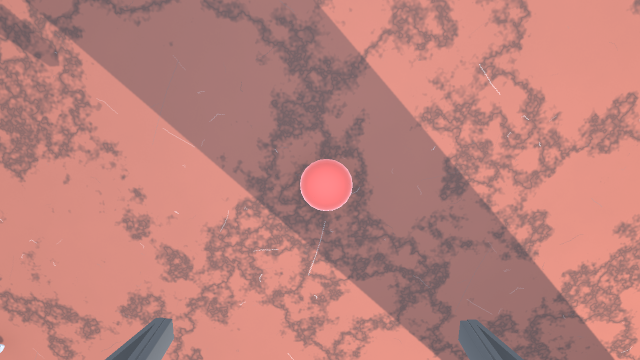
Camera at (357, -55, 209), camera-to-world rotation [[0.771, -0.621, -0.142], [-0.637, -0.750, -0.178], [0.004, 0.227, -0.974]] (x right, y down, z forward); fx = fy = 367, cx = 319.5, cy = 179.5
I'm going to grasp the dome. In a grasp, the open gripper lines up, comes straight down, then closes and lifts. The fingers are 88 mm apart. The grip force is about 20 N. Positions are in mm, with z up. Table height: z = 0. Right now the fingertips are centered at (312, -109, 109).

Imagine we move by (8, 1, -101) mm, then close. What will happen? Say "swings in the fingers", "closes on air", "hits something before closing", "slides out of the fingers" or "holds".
slides out of the fingers

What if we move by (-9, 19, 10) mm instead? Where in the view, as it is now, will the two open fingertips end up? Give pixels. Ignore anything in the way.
(89, 320) and (407, 322)

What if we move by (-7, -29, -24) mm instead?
(238, 350) and (464, 351)

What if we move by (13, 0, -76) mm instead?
(250, 219) and (424, 220)

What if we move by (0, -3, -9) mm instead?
(189, 315) and (452, 317)

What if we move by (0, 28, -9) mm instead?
(122, 251) and (398, 253)

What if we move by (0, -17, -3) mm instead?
(214, 356) and (484, 358)

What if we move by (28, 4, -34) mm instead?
(252, 224) and (479, 226)

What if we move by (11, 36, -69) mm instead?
(192, 170) and (380, 172)
